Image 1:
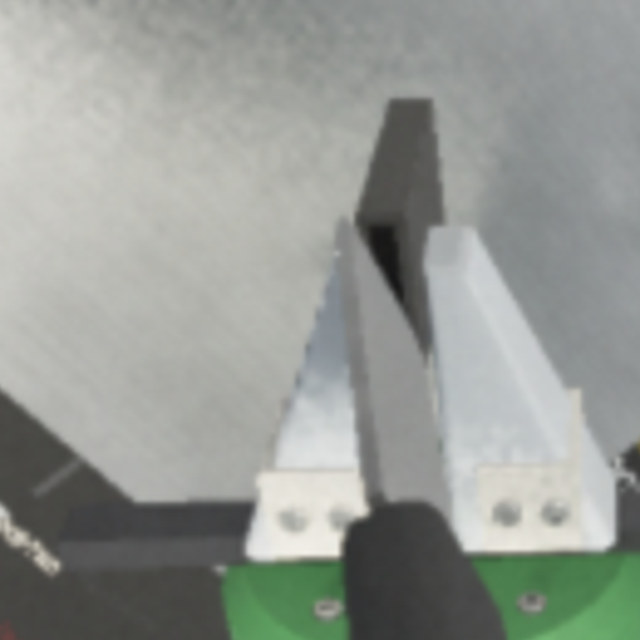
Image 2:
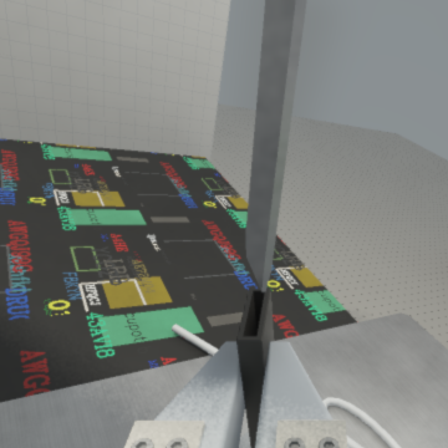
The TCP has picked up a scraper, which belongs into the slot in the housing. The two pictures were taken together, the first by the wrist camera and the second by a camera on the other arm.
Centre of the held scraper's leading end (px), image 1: (377, 276)
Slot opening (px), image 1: (390, 301)
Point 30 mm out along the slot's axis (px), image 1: (368, 398)
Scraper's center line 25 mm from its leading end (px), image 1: (389, 358)
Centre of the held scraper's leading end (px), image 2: (255, 273)
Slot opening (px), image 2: (254, 311)
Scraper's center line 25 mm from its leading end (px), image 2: (263, 197)
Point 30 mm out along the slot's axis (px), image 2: (246, 220)
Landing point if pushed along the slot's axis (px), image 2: (257, 297)
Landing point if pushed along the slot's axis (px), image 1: (383, 250)
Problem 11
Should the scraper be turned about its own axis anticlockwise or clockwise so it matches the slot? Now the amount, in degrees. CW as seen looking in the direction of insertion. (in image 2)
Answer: 21° clockwise
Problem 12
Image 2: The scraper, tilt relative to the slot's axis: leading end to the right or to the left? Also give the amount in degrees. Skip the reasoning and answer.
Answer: 9° left
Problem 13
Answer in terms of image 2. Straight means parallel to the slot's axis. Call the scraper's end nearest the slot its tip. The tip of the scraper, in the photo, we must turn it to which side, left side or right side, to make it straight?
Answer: right
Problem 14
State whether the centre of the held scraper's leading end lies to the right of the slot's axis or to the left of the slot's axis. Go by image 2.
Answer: Right
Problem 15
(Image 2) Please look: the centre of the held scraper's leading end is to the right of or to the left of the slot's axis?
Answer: Right
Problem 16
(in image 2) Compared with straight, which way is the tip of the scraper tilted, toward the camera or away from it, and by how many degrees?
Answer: Away from the camera, 2°
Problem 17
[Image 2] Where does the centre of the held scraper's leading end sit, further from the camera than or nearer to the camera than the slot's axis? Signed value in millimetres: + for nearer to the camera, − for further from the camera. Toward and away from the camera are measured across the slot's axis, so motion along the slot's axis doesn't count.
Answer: -7.8
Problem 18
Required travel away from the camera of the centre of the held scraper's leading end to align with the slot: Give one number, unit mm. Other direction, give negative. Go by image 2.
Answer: -7.8
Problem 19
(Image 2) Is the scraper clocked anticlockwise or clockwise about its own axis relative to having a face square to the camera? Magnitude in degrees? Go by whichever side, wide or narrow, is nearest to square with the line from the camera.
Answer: 17° anticlockwise
